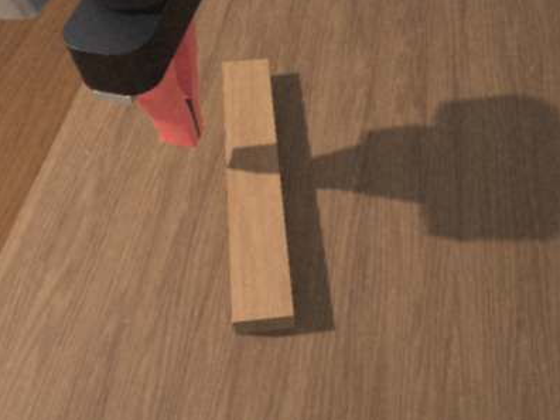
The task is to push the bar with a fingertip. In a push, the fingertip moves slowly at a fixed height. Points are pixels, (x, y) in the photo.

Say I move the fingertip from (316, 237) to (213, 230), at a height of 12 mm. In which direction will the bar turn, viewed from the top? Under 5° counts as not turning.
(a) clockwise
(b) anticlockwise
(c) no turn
a

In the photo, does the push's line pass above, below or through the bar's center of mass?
Below it

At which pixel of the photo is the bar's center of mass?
(254, 178)

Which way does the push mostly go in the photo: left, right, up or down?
left
